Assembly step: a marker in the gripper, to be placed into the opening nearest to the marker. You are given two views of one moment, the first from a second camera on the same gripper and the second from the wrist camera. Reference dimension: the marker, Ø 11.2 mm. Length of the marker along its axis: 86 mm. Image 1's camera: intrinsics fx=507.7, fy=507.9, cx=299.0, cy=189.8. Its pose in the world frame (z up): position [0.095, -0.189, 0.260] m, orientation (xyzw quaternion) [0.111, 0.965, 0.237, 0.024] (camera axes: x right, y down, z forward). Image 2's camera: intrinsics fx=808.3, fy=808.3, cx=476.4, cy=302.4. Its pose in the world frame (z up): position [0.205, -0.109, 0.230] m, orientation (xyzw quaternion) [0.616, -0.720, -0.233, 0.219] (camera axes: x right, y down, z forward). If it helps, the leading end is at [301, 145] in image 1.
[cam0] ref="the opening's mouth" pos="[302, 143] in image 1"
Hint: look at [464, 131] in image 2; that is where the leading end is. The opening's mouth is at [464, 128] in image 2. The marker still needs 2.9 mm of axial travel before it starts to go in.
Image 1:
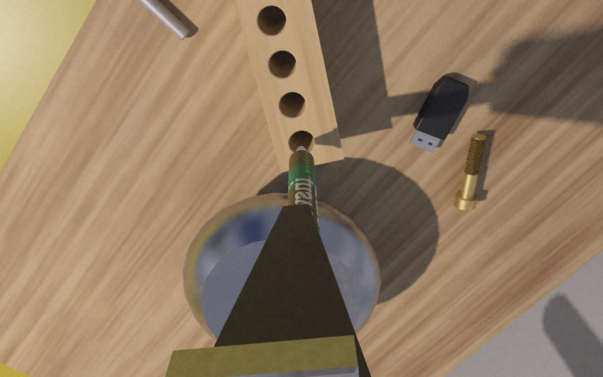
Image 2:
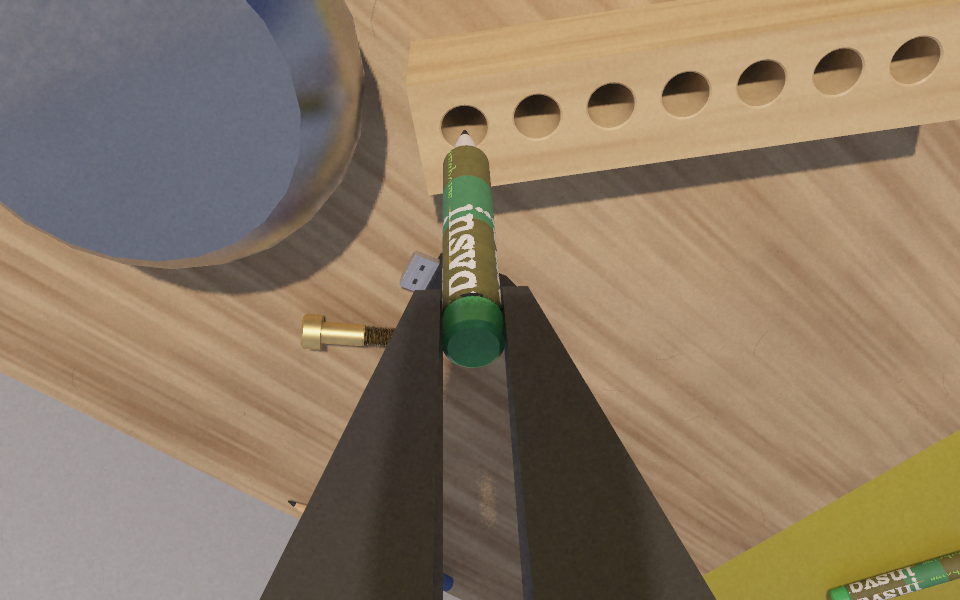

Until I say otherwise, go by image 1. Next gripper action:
It's lined up and straight, so push it straight in.
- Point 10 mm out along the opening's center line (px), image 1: [302, 151]
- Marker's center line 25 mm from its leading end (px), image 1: [301, 167]
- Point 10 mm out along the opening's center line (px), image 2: [465, 145]
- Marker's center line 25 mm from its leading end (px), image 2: [466, 178]
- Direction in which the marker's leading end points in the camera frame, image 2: [-0.03, -0.61, 0.79]
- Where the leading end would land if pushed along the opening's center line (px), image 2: [464, 127]
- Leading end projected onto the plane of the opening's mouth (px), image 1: [301, 143]
